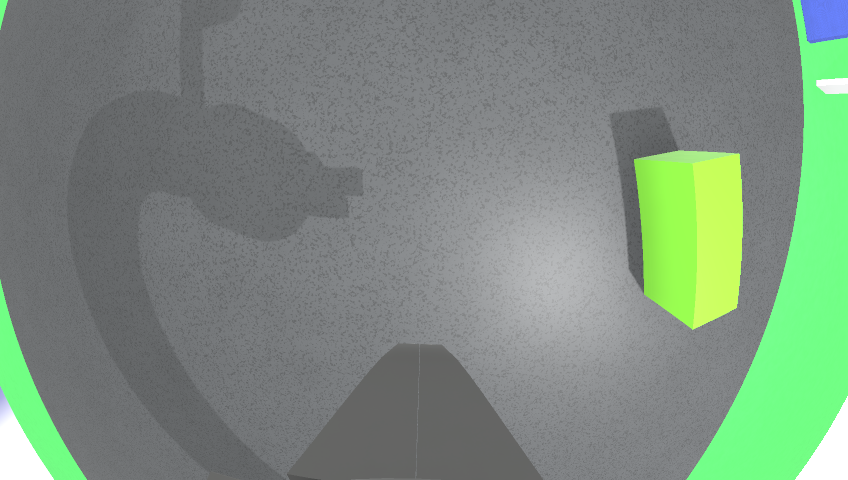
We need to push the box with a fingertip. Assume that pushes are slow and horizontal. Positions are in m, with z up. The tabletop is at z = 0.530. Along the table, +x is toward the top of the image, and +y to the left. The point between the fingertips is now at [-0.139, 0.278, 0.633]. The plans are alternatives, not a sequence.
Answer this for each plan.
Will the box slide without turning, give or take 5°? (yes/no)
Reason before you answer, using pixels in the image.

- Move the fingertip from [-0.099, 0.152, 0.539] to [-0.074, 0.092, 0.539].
Center of mass: [690, 232]
Path: [605, 214] to [673, 184]
Looking along the push, its line passes 0.030 m left of the center of mass.
Pushing on the left turns it clockwise.
Answer: no

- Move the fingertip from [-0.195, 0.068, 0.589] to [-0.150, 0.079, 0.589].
Center of mass: [690, 232]
Path: [704, 358] to [711, 304]
The line of the push goes through the center of mass.
That leaves almost no lever to turn it.
Answer: yes
